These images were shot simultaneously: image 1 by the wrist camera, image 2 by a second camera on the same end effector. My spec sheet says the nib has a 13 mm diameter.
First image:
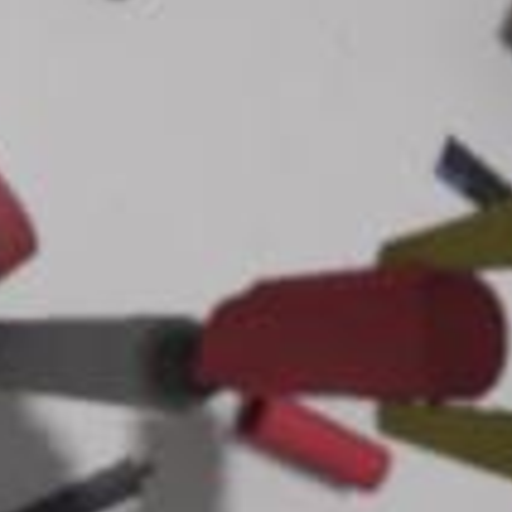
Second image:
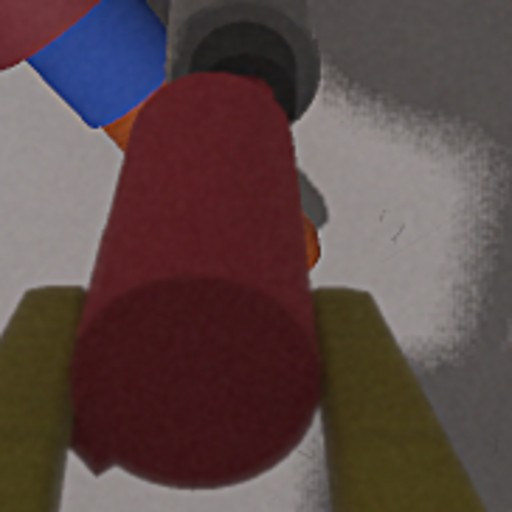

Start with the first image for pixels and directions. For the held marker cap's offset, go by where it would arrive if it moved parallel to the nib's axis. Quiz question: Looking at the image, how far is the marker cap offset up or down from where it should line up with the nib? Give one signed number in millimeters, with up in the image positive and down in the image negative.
+3.9 mm

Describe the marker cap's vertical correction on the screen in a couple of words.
Move it down

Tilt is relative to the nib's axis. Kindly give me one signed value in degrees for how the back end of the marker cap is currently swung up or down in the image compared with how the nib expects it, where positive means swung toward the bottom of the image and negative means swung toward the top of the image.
-2°

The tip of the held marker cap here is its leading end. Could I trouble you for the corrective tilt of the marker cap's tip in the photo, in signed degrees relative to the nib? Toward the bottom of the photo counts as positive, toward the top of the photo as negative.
-2°

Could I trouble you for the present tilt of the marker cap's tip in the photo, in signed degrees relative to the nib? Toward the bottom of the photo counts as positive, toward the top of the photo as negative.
+2°

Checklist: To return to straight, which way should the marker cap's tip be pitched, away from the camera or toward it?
The tip should be pitched 4° away from the camera.

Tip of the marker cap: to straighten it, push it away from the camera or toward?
Away

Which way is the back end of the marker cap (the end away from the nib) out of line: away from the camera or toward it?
Away from the camera
